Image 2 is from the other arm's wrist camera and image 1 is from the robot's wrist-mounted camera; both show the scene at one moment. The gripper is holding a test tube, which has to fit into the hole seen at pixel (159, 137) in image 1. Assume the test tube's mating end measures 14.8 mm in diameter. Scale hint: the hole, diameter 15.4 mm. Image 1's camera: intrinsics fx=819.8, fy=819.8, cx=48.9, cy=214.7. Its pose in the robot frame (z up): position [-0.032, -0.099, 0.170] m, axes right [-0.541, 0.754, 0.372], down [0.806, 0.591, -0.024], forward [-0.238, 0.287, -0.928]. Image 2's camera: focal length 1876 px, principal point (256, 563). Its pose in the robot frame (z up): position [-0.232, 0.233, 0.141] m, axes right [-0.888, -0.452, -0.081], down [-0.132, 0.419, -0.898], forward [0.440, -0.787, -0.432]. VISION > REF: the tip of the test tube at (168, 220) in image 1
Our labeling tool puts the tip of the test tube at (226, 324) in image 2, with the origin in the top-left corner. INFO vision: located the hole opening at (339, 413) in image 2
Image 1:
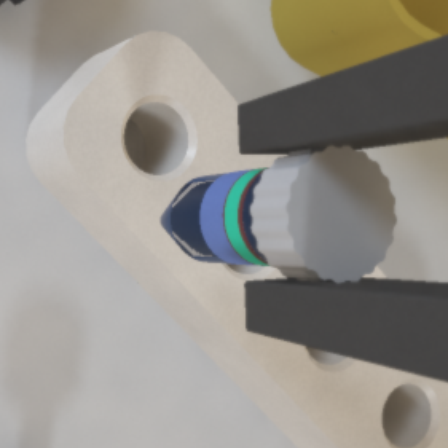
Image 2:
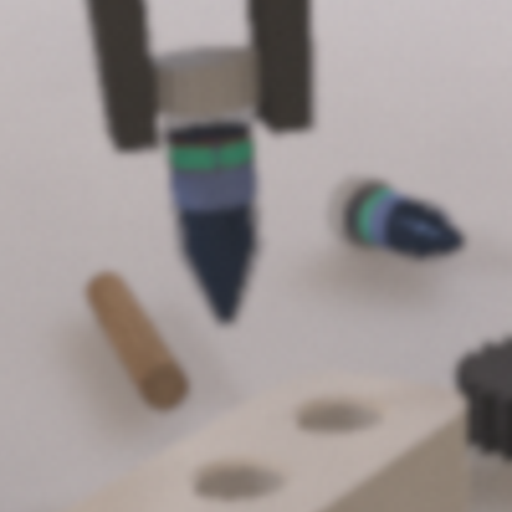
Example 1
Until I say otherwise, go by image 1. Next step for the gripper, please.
Shift the test tube 16.2 mm up in the image and 9.9 mm farther from the camera. Then slide it straight in.
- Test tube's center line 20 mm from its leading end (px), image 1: (231, 218)
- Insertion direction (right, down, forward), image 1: [-0.37, 0.02, 0.93]
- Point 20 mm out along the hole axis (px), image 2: (332, 304)
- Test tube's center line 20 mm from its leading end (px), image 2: (216, 211)
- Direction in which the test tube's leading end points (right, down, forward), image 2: [0.08, 0.90, 0.43]
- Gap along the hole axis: 16.4 mm
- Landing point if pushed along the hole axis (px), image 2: (234, 411)
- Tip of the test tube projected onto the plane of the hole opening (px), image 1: (128, 221)
